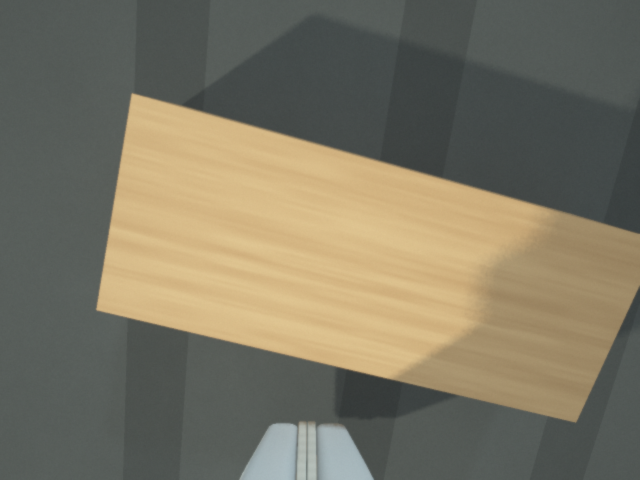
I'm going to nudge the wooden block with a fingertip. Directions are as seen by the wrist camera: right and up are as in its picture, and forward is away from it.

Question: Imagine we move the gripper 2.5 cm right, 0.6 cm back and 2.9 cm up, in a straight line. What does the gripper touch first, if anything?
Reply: The wooden block
